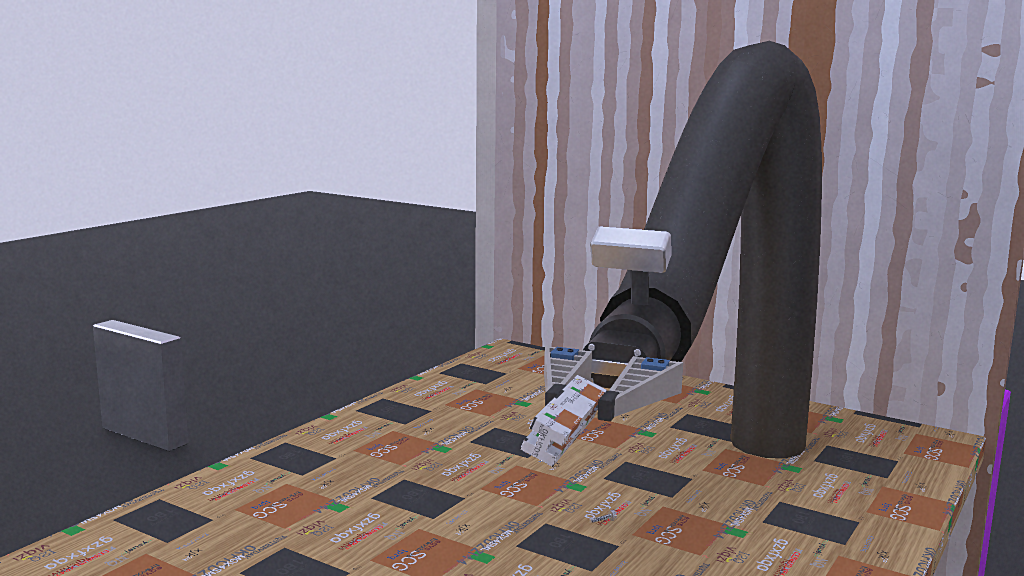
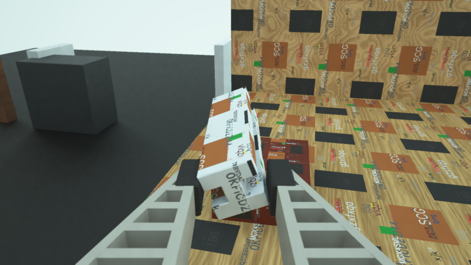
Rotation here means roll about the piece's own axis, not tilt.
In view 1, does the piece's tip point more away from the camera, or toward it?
Toward
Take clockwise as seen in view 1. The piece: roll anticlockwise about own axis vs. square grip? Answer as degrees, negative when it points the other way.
-20.9
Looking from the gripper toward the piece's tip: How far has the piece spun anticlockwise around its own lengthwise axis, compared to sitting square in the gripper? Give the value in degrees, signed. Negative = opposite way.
20.9
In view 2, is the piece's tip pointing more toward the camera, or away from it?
Away
